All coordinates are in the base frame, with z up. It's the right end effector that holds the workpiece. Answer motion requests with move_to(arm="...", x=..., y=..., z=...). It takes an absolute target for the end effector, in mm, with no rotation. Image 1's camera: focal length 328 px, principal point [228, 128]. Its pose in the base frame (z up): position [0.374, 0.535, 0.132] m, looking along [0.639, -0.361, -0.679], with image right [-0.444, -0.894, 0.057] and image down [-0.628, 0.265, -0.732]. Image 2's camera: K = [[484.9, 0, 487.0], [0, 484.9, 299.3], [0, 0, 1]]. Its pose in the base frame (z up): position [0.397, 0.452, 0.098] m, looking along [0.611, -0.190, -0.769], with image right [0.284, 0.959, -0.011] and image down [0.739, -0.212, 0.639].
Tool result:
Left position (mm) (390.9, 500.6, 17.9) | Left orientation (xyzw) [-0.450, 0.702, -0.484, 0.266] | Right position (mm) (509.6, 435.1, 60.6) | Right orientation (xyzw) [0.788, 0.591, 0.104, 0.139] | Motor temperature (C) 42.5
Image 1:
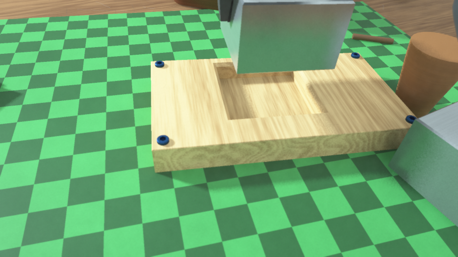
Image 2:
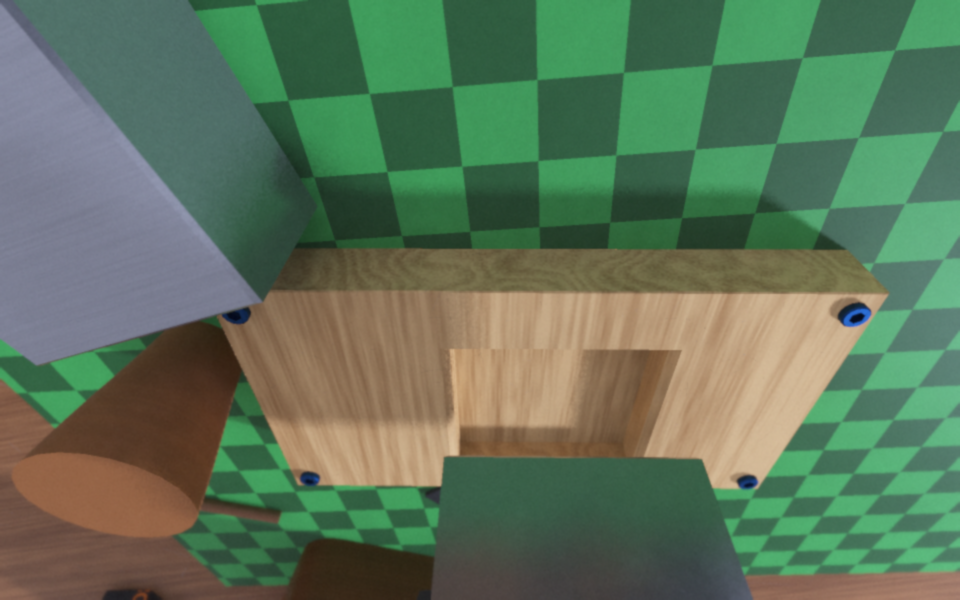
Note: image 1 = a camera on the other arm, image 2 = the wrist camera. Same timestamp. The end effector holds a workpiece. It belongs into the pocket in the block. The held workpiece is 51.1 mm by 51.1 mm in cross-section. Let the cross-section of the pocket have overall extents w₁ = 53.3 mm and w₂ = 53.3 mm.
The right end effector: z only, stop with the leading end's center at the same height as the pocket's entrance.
move_to(arm="right", x=509.6, y=435.1, z=34.5)
